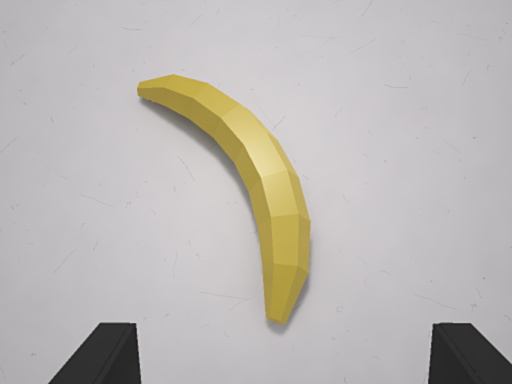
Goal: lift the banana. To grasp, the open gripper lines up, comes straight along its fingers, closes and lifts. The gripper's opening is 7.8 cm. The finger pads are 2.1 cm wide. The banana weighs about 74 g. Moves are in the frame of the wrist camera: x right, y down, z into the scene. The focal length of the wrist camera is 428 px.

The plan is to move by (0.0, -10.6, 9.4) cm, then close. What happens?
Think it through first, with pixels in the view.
Open fingertips: (192, 68) and (352, 65)
Their height above the table: 6.2 cm
Way in: clear.
Between the pads: nothing. They close 4.1 cm short of it.
Answer: The fingers miss it, and close on air.

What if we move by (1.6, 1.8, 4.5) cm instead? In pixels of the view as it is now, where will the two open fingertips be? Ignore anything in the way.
(213, 359) and (422, 360)

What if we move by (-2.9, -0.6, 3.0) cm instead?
(80, 306) and (308, 306)

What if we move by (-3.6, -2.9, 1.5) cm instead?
(36, 243) and (291, 242)

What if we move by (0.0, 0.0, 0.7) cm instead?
(146, 347) and (418, 348)

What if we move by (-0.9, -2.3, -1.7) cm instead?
(81, 287) and (421, 287)

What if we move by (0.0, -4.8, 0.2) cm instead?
(141, 180) and (426, 177)
